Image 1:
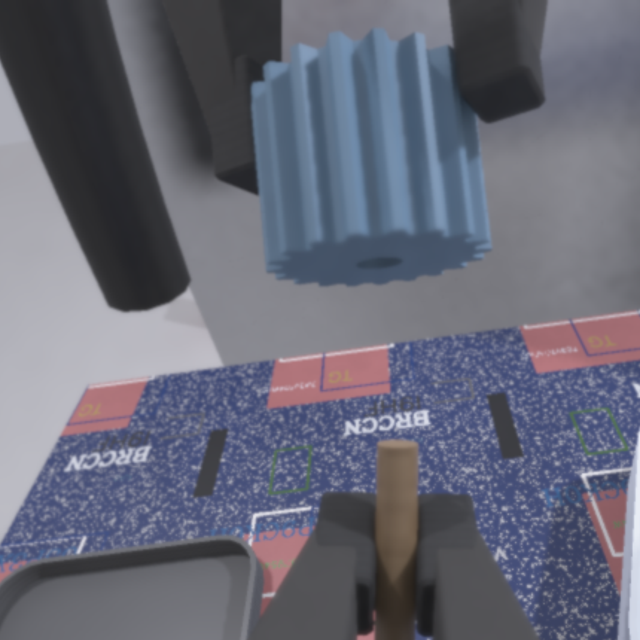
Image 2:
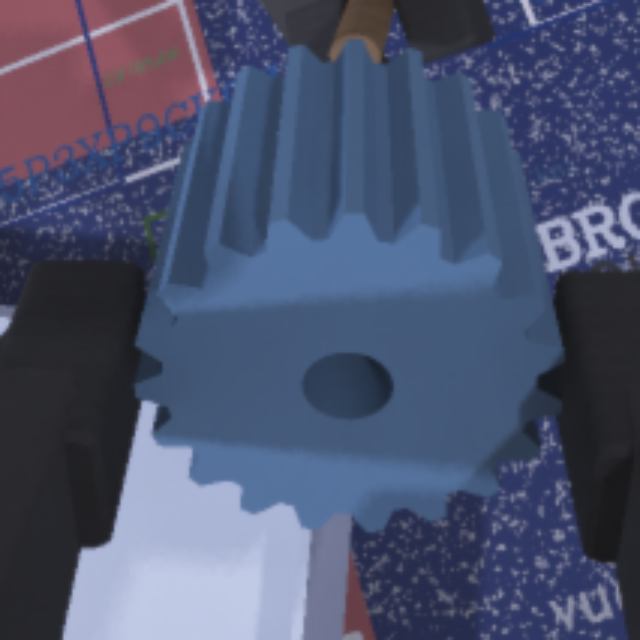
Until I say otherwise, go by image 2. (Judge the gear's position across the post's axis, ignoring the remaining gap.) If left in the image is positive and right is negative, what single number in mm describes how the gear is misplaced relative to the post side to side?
-3.0 mm
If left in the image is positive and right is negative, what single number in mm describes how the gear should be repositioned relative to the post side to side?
+3.0 mm
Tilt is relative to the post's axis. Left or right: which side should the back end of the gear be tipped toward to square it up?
Left
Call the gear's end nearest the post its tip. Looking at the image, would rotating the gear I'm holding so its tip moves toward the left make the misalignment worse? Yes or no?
Yes
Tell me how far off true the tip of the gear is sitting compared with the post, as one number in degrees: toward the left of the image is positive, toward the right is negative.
9°
